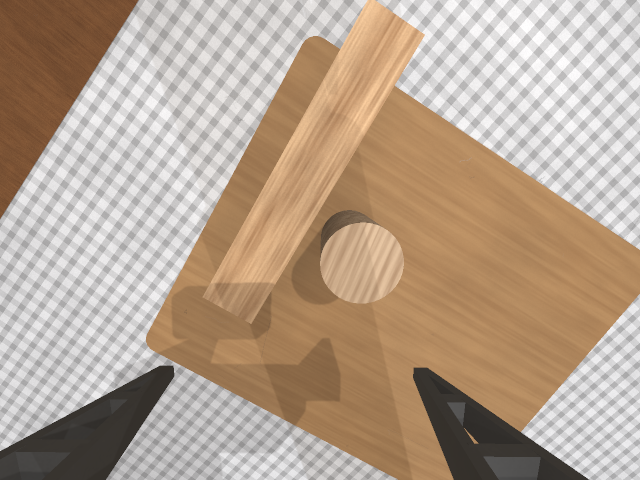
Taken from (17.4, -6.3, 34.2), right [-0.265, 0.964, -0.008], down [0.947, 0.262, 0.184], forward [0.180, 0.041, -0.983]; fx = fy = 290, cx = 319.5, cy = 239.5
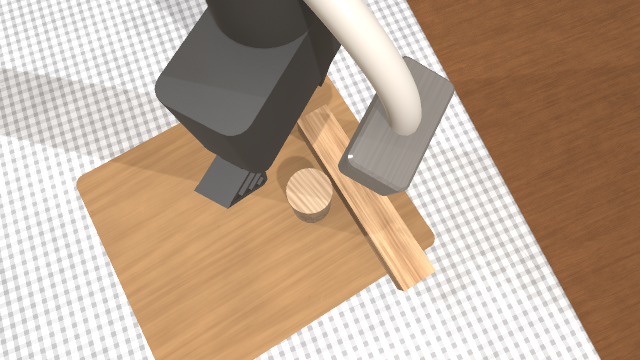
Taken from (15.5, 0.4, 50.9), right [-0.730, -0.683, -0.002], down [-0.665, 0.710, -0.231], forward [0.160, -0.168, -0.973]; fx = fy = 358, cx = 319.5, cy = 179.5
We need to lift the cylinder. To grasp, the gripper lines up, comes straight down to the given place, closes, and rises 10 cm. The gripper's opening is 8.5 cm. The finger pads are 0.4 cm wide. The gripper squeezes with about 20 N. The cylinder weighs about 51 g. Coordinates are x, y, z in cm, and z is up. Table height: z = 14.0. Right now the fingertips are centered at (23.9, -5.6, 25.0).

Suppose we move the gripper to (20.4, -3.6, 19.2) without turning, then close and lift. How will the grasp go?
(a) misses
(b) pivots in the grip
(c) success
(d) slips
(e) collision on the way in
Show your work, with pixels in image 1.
Open fingertips: (277, 254) and (437, 254)
Their height above the table: 5.2 cm
Way in: clear.
The fingers overlap it by 1.7 cm from their tips.
Width at the pads: 3.9 cm
Once gripped, the pads press on it head-on.
Weight: about 51 g
Center of mass: (354, 248), 0.1 cm horizontally from the middle of where it's gripped
The pads can hold that.
Answer: c

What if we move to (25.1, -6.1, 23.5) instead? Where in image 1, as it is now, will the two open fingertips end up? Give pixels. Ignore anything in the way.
(173, 370) and (379, 371)

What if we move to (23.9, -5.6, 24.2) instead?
(184, 357) and (406, 359)

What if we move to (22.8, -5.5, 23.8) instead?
(195, 326) and (414, 328)

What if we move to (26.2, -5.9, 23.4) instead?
(174, 391) and (375, 392)
